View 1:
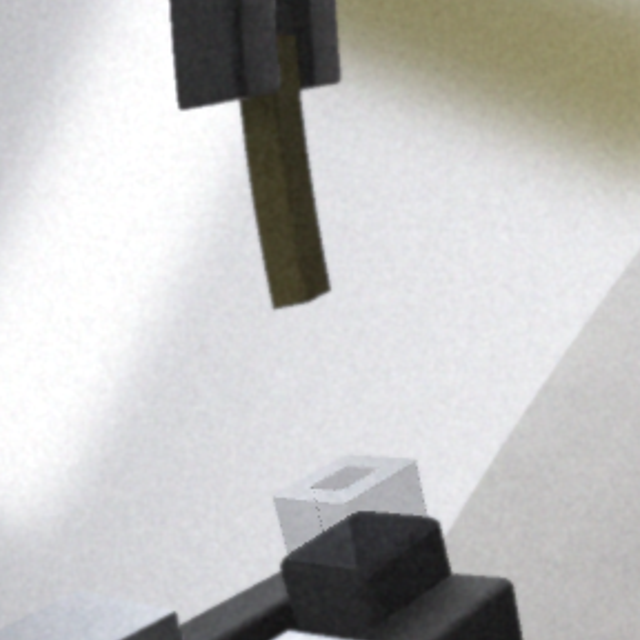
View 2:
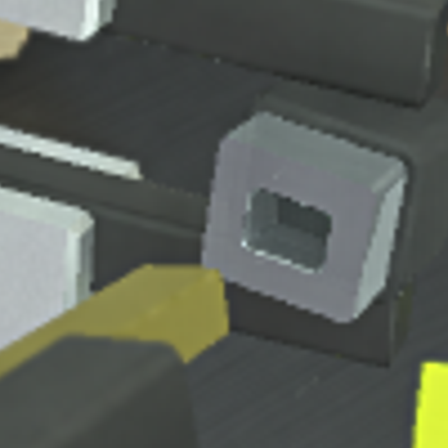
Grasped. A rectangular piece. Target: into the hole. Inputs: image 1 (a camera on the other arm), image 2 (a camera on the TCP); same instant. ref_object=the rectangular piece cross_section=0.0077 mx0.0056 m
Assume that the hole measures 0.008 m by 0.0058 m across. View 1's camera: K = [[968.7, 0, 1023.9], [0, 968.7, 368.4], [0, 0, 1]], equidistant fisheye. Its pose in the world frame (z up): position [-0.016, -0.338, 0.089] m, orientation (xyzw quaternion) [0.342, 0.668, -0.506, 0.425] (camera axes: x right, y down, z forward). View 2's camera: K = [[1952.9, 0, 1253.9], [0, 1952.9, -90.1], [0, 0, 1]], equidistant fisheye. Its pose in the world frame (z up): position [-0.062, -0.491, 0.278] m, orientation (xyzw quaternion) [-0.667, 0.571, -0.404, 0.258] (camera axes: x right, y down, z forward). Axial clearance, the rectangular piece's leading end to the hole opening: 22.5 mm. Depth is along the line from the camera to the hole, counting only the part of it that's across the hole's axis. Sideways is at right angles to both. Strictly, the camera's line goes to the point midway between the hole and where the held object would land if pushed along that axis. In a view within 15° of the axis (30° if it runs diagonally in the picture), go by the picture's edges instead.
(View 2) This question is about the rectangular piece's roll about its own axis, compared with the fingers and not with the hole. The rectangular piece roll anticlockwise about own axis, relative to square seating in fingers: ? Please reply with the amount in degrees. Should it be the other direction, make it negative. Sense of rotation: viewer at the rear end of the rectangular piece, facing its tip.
0
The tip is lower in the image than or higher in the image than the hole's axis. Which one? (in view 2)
higher
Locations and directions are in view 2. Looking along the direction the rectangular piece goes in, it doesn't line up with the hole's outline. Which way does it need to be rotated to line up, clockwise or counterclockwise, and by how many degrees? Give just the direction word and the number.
clockwise 19
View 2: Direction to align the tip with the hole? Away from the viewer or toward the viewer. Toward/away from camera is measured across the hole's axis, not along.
away
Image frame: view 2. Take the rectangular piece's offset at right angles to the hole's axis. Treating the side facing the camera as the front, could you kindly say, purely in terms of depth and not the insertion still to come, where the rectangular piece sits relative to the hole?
In front of it
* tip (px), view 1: (302, 299)
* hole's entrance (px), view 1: (344, 477)
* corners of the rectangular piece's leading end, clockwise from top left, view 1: (270, 310), (297, 296), (333, 289), (308, 303)
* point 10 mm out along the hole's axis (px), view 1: (328, 399)
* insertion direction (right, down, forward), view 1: [0.01, 0.97, 0.25]
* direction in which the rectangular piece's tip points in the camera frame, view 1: [0.06, 0.95, 0.30]
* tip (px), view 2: (184, 300)
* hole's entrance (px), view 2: (286, 231)
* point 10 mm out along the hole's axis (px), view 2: (243, 268)
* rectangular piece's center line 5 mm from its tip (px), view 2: (155, 318)
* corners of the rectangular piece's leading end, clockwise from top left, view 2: (138, 264), (220, 268), (230, 336), (148, 332)
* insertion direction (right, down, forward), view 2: [-0.08, -0.17, 0.98]
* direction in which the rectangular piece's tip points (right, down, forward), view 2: [-0.04, -0.10, 0.99]
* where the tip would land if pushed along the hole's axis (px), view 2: (287, 213)
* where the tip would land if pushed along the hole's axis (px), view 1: (334, 477)
